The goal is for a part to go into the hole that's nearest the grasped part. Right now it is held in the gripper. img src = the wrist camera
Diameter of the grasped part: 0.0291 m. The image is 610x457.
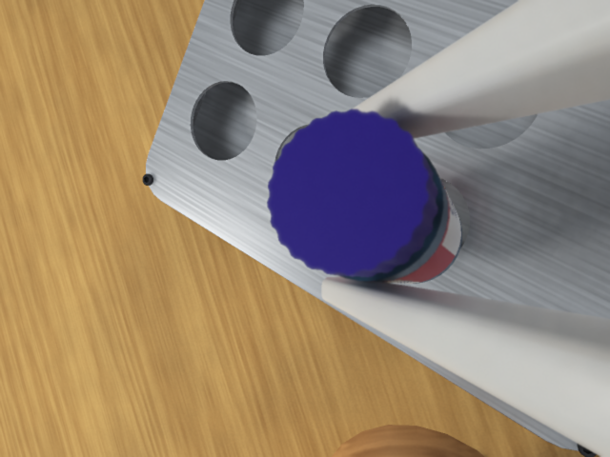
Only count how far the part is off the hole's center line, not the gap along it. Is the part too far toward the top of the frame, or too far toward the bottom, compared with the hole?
Too far toward the bottom
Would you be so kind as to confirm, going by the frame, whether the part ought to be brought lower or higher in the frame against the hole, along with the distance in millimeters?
Higher, 4 mm
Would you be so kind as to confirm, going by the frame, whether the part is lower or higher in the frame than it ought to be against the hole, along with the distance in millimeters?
Lower, 4 mm
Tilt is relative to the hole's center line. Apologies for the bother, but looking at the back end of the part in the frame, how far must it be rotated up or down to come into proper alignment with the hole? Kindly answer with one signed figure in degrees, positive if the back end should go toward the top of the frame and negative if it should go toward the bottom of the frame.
-9°
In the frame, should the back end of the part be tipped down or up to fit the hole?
down
